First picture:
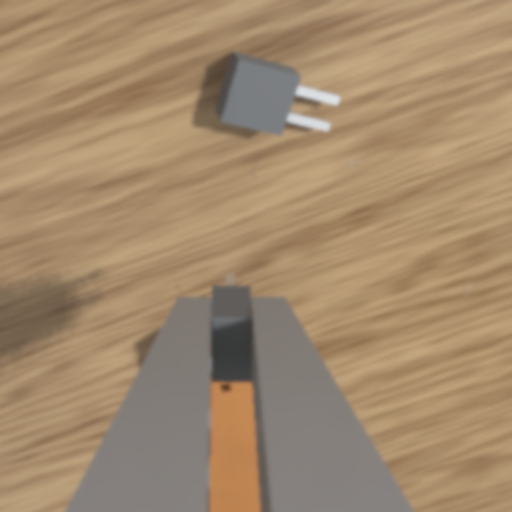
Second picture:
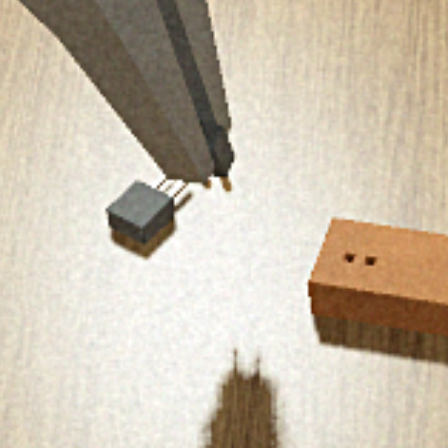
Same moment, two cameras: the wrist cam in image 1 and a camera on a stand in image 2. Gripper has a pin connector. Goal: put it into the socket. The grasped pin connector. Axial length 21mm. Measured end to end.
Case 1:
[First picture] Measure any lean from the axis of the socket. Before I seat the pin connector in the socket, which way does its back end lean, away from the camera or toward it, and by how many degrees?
Toward the camera, by 8 degrees.
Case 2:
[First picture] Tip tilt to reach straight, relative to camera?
8° toward the camera.
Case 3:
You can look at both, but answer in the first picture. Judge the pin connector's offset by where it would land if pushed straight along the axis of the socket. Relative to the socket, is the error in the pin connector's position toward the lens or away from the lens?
Toward the lens
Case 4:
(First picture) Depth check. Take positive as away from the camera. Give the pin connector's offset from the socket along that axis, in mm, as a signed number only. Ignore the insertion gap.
-31.1
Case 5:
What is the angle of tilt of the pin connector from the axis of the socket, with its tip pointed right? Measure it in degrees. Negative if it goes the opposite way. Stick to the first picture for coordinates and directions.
8
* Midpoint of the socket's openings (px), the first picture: (225, 379)
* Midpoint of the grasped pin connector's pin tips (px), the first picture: (229, 291)
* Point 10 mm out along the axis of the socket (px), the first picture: (234, 408)
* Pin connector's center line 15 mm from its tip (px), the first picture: (231, 332)
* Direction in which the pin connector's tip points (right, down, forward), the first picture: [0.00, -0.49, 0.87]
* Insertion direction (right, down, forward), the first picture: [-0.17, -0.55, 0.82]
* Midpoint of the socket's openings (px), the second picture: (359, 259)
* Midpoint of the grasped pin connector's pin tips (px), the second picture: (218, 188)
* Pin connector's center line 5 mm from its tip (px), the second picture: (213, 175)
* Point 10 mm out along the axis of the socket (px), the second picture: (357, 229)
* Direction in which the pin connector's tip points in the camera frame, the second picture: [0.15, 0.60, 0.78]
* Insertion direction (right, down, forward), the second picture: [0.02, 0.72, 0.70]
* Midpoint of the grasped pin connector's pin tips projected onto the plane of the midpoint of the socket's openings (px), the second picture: (226, 239)
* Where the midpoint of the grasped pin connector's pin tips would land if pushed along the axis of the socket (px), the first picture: (213, 247)
